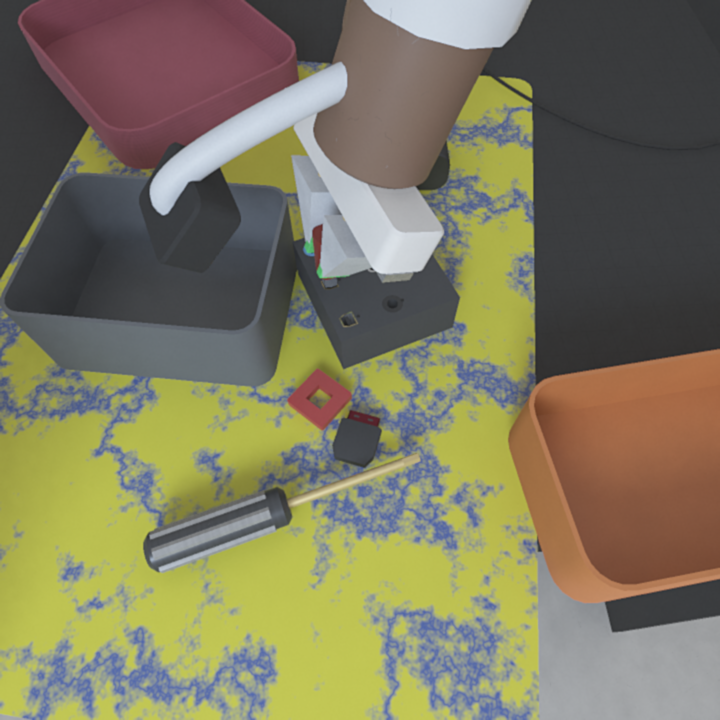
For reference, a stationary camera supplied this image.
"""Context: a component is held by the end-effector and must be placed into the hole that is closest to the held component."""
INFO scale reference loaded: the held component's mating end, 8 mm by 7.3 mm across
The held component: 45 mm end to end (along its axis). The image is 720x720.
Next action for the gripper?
It's lined up and straight, so slide it straight in.
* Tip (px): (329, 282)
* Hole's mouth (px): (329, 283)
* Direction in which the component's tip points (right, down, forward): [0.01, 0.50, 0.87]
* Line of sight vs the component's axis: 37 degrees
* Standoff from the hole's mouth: 1.2 mm
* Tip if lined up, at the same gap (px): (329, 282)
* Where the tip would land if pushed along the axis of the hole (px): (329, 283)
